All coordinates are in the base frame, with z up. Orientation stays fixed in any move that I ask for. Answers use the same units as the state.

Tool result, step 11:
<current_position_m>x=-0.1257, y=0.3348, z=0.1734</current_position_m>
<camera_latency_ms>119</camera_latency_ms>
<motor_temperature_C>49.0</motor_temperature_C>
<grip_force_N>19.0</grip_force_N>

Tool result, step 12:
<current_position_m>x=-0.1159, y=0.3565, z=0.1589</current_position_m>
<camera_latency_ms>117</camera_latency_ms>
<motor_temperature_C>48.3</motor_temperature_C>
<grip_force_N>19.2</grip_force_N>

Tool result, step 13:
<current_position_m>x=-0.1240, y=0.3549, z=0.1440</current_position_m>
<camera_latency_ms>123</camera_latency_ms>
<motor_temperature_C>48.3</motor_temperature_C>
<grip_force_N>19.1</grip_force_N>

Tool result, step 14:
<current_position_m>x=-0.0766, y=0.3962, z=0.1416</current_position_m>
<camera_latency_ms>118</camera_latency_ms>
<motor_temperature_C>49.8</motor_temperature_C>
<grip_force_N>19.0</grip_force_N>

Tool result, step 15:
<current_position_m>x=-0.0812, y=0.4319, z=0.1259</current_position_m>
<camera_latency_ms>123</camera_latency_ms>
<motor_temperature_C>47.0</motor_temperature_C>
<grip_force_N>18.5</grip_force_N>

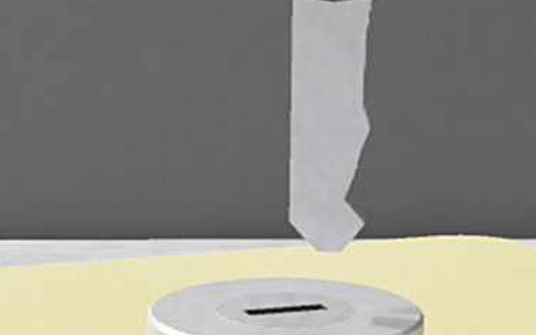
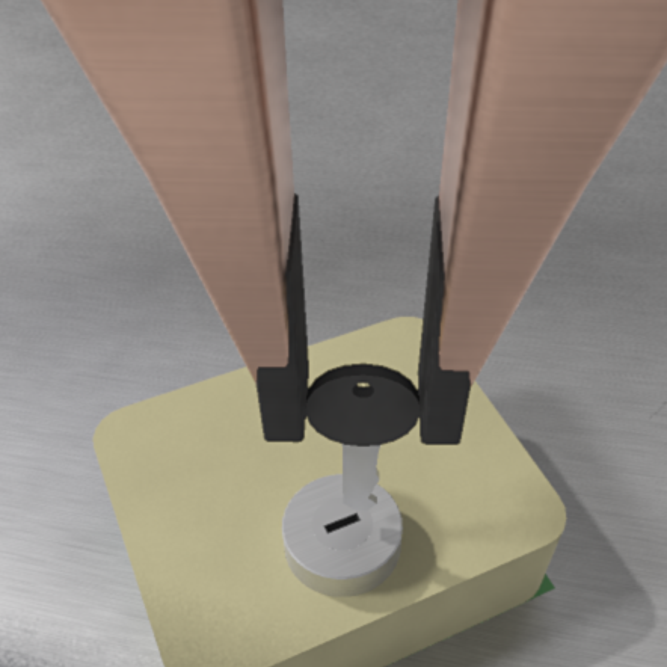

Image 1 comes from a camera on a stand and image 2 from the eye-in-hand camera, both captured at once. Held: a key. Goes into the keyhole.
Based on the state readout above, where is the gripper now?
x=-0.0812, y=0.4319, z=0.1259
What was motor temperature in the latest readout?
47.0 C
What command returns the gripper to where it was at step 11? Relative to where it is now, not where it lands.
x=-0.0445, y=-0.0971, z=0.0475
